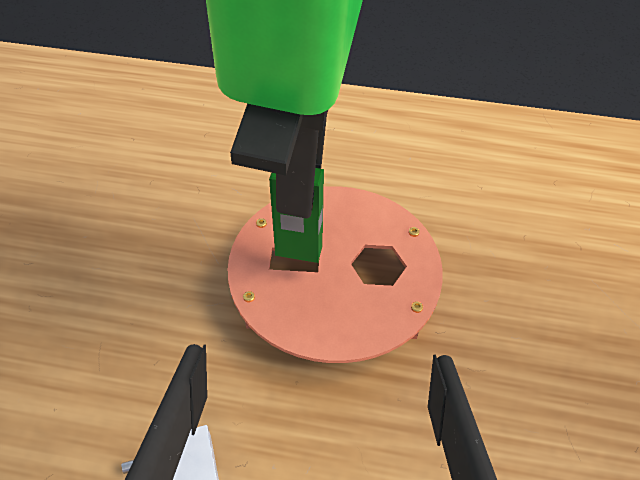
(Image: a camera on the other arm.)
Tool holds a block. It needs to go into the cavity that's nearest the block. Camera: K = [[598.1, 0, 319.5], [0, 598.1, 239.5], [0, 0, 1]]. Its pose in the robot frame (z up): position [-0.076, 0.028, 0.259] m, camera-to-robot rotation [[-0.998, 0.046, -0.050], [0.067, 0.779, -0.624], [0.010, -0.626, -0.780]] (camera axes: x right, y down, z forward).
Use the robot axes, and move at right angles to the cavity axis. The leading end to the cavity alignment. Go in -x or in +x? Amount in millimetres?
+x, 2.2 mm
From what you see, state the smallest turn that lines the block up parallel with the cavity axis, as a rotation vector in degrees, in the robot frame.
[0, 0, 0]
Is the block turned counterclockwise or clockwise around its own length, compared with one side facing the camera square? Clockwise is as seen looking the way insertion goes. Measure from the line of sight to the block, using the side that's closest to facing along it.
clockwise
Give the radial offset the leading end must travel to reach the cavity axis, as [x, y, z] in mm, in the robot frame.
[2.2, -7.7, 0.0]
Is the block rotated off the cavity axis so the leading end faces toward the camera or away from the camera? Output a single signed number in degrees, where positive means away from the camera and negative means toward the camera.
0
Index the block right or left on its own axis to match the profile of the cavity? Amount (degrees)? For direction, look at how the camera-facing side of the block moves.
right, 8°
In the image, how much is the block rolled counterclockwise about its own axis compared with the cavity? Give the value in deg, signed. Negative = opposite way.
-8
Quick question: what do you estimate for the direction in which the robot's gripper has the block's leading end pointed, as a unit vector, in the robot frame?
[0.00, 0.01, -1.00]
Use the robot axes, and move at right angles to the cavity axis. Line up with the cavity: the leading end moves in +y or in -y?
-y
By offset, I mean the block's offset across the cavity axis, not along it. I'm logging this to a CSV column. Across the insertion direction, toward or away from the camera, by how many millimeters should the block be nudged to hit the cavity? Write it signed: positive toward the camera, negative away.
-7.7
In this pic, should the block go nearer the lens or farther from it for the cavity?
Farther
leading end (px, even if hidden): (299, 251)
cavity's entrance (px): (294, 259)
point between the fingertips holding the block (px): (298, 193)
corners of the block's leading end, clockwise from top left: (281, 241), (320, 248), (316, 262), (277, 255)
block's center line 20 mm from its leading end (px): (298, 225)
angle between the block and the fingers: 12°
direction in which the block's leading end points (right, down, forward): [-0.01, 0.63, 0.78]
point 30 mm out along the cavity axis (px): (293, 222)
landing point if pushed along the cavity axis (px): (299, 271)
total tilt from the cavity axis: 0°
